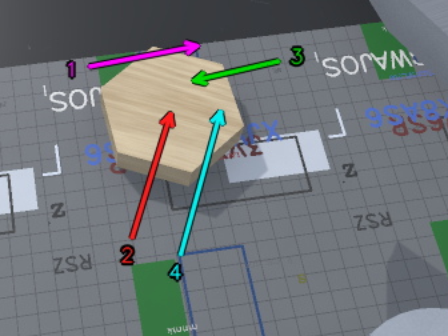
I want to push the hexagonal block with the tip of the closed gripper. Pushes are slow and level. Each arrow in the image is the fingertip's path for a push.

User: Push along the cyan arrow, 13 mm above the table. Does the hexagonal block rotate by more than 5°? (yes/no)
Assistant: yes

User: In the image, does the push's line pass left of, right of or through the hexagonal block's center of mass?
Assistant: Right of it

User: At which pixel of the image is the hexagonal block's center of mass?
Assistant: [170, 114]

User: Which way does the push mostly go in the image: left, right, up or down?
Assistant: up
